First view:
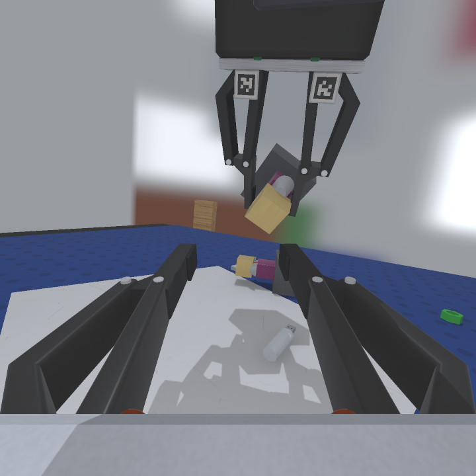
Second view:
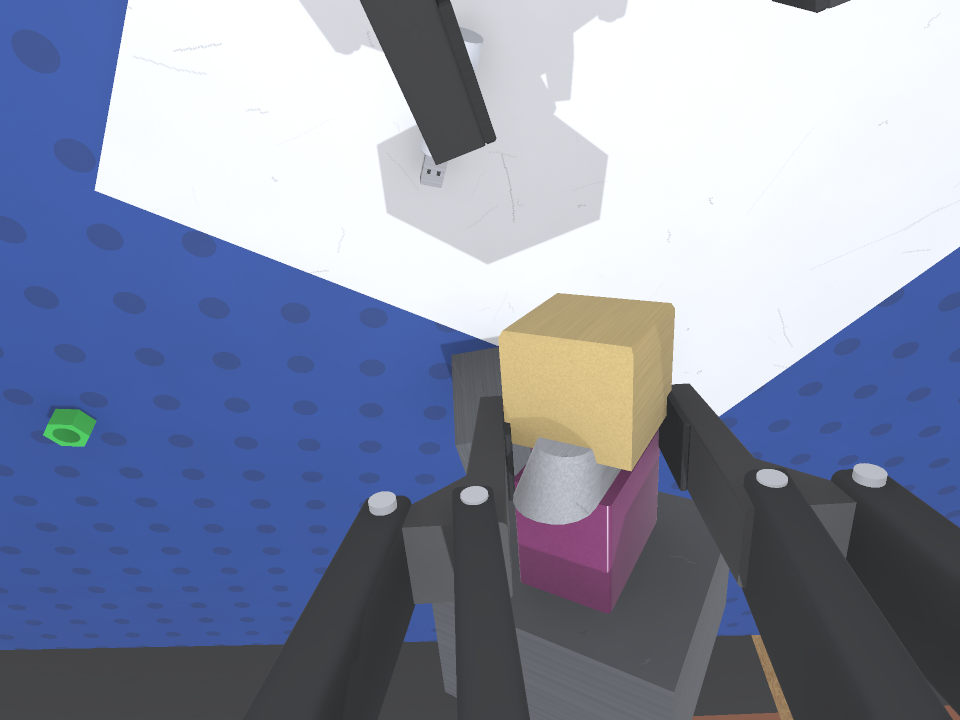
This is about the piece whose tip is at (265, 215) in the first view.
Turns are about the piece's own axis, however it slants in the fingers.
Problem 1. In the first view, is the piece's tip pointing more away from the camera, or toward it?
toward

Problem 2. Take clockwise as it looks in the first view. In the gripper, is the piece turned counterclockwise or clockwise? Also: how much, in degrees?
clockwise, 30°

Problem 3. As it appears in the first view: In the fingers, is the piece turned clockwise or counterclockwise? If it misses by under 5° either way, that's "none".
clockwise
